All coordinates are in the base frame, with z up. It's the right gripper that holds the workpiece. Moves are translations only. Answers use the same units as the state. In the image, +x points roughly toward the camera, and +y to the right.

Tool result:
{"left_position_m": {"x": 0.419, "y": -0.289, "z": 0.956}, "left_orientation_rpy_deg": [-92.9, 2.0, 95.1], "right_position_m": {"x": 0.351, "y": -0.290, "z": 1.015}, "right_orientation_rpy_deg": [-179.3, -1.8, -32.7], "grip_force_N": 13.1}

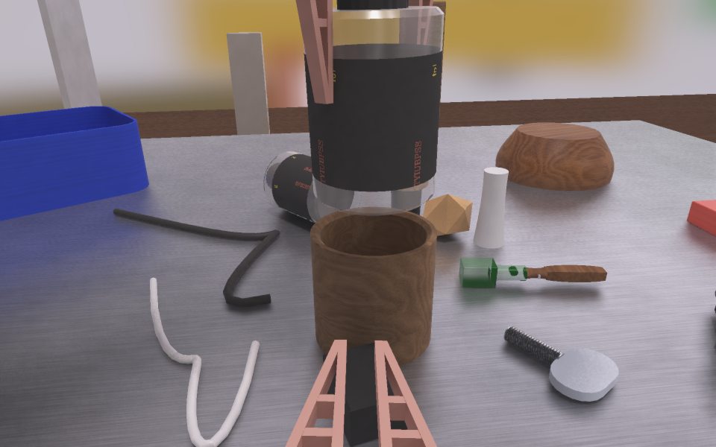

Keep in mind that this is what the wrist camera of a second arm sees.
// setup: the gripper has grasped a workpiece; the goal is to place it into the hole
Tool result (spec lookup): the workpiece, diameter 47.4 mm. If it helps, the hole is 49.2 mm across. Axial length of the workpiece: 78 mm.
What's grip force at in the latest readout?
13.1 N
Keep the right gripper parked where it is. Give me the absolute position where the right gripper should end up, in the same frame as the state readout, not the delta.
{"x": 0.351, "y": -0.290, "z": 1.015}
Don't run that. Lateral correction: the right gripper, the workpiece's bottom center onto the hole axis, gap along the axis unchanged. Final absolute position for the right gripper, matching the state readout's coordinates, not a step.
{"x": 0.328, "y": -0.292, "z": 1.015}
